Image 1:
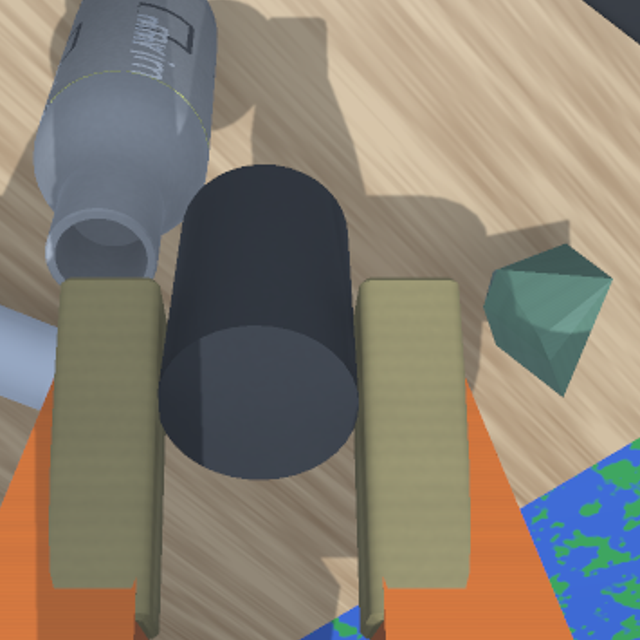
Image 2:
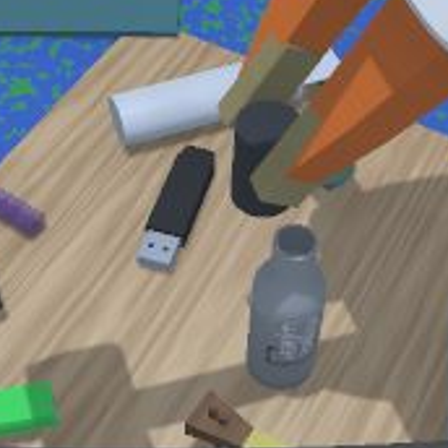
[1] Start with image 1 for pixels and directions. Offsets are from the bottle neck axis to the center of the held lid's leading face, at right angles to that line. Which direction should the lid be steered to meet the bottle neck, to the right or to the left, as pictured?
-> It should be steered to the left.
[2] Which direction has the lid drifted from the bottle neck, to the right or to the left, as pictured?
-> It has drifted to the right.
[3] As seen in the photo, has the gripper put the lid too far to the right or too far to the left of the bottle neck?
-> It has put it too far to the right.
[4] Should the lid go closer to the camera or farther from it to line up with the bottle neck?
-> Farther
